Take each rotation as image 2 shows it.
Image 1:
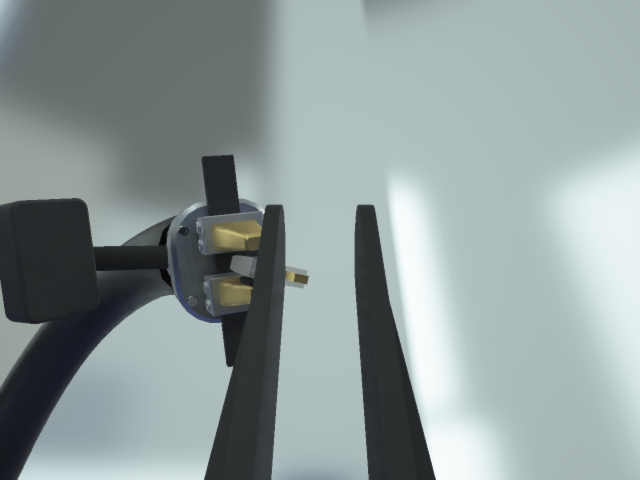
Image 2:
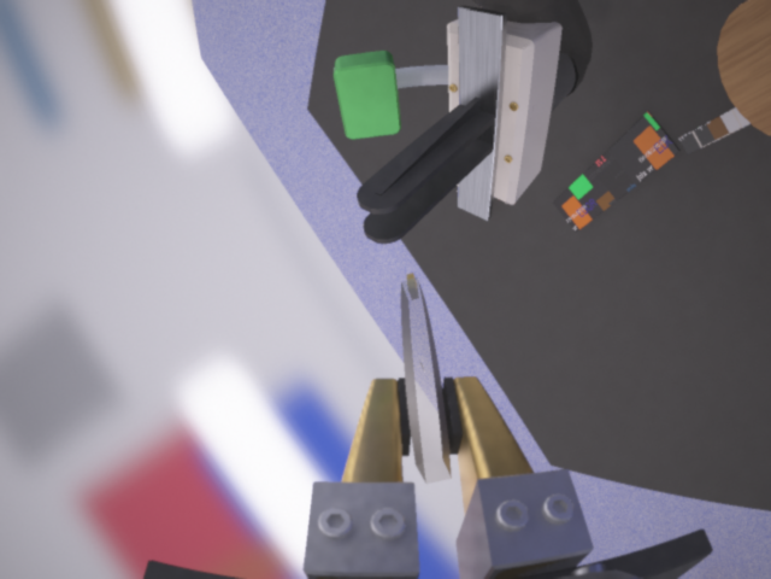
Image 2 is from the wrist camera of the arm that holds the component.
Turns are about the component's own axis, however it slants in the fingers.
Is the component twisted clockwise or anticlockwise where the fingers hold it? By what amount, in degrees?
20 deg anticlockwise

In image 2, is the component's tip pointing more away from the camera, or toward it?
away
